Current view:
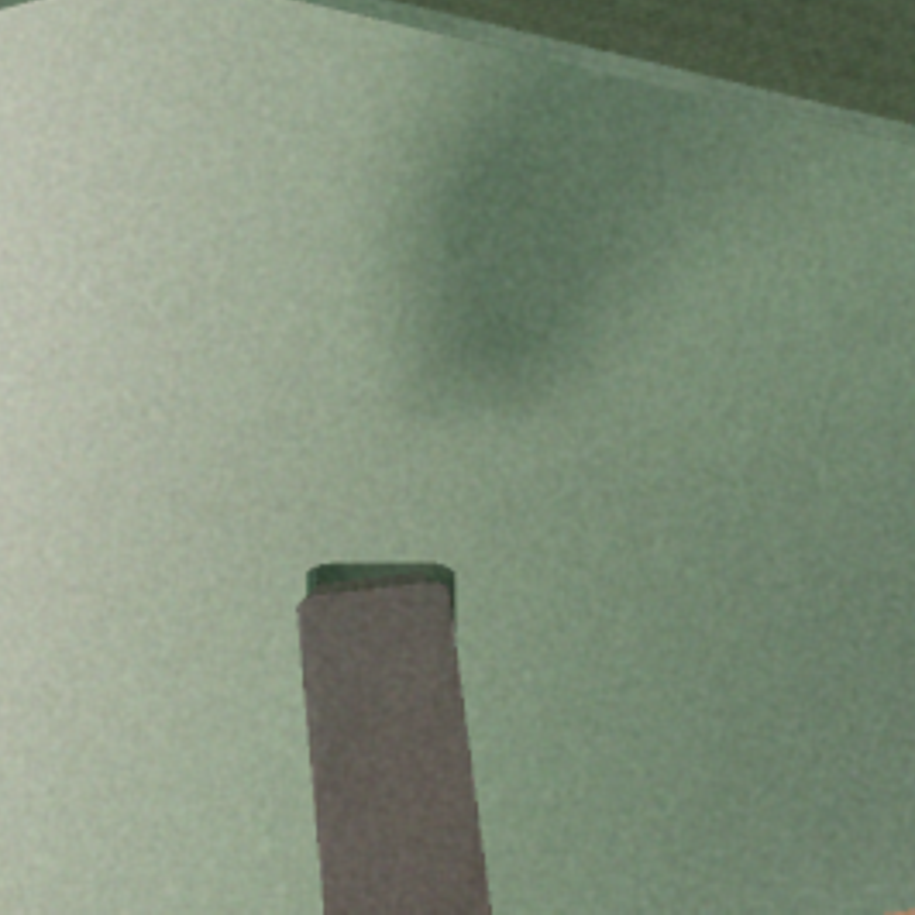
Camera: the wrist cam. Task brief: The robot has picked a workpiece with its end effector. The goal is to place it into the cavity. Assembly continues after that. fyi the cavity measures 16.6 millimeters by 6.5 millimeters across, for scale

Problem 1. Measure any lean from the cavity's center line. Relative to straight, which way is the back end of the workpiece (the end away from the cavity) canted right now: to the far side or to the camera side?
Camera side
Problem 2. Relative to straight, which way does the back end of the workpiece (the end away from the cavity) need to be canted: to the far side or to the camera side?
Far side
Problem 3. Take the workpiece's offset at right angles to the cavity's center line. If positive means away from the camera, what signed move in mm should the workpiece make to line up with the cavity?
+15.9 mm
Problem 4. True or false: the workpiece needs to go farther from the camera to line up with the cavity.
True
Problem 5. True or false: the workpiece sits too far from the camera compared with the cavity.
False
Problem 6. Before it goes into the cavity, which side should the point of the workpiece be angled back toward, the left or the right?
It should be angled back toward the right.
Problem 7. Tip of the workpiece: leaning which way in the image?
Left
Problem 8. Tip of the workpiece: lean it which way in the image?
Right
